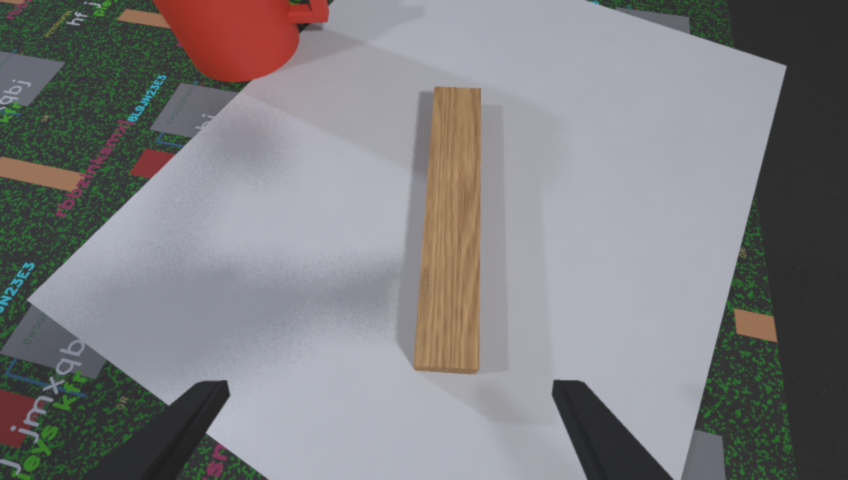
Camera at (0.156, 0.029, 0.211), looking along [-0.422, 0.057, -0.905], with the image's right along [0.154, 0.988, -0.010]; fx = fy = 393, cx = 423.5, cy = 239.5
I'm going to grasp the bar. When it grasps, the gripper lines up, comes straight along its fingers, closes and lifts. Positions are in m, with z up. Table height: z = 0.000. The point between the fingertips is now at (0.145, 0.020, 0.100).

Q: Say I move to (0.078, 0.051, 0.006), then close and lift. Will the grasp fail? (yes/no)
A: no

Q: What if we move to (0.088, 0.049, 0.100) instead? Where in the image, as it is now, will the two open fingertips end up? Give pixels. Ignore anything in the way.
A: (328, 190) and (586, 189)

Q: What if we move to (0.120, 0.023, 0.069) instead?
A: (280, 320) and (514, 320)

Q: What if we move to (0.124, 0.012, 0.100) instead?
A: (204, 313) and (501, 312)
